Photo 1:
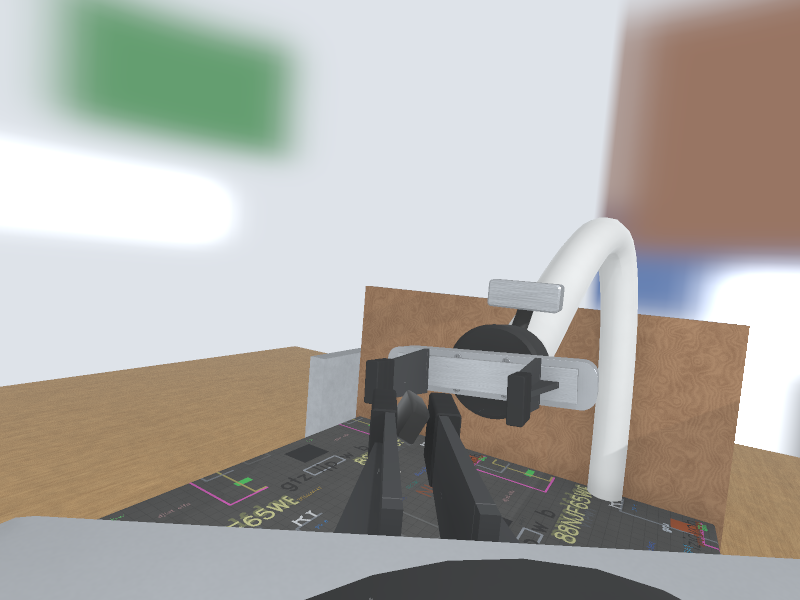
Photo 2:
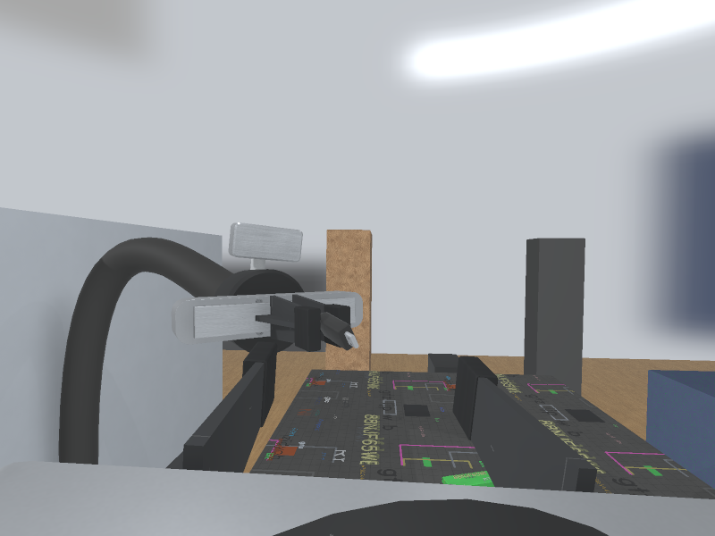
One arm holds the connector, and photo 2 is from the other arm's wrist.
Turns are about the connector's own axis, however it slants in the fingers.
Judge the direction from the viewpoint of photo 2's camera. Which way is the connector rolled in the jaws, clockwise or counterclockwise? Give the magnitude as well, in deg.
29 degrees counterclockwise
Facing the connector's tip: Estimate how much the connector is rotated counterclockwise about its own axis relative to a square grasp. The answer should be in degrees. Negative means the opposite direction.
+29
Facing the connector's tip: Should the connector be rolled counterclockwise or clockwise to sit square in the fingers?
clockwise
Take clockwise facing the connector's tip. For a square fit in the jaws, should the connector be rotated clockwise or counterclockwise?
clockwise
